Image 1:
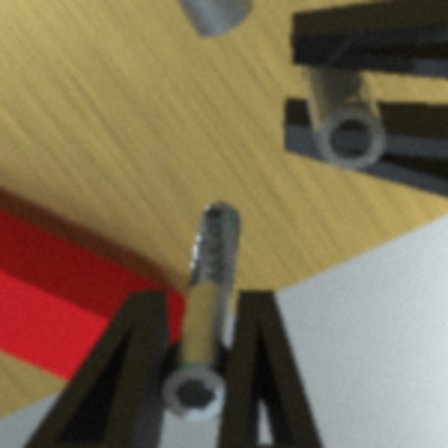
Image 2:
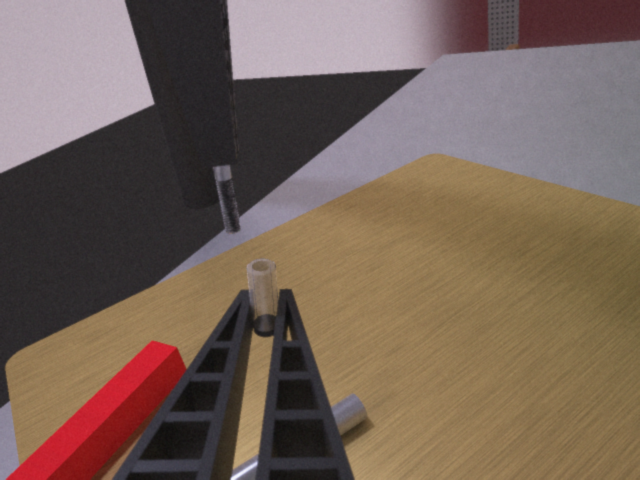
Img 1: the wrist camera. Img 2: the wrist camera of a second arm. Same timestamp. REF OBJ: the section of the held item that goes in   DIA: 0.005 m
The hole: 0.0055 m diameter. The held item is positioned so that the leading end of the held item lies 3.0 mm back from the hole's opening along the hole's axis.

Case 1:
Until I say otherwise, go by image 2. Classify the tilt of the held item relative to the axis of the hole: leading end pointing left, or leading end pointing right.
right
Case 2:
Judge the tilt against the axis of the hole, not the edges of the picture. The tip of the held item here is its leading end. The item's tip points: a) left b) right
b
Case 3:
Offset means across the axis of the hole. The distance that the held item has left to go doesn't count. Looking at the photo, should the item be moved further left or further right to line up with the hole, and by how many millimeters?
Further right, 7.1 mm
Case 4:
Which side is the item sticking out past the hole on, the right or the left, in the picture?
left
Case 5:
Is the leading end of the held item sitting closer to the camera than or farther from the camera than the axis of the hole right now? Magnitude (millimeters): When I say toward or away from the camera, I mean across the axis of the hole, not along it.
16.9 mm farther
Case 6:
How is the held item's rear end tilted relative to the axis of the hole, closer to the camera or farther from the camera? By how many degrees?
7 deg farther
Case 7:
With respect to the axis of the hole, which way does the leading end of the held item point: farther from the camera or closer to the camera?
closer
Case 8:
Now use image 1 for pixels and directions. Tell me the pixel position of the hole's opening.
(351, 140)
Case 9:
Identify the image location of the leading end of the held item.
(221, 218)
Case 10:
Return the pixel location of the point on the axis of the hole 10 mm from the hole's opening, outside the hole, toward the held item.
(360, 175)
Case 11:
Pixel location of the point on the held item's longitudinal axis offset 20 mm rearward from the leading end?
(207, 312)
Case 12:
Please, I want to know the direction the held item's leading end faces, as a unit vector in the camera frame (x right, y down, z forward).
[0.01, -0.48, 0.88]
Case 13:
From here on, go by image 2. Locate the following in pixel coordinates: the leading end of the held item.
(233, 230)
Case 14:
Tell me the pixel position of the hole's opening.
(261, 265)
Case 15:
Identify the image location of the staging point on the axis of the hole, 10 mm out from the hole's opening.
(258, 236)
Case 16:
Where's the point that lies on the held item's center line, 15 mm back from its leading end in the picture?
(224, 185)
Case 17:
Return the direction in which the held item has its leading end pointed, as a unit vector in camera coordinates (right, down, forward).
[0.10, 0.90, 0.43]
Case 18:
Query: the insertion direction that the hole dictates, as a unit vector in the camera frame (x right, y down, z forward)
[0.01, 0.85, 0.52]
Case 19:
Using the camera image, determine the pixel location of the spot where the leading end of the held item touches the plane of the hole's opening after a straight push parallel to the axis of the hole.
(234, 238)
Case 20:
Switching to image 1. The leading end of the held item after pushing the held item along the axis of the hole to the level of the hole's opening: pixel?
(220, 207)
